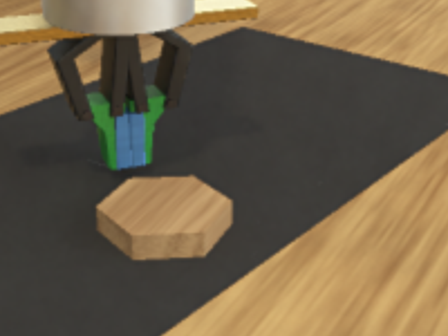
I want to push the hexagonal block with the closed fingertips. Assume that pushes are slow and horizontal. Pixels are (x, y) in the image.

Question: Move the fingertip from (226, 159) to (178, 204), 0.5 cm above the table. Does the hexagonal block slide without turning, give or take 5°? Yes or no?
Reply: Yes
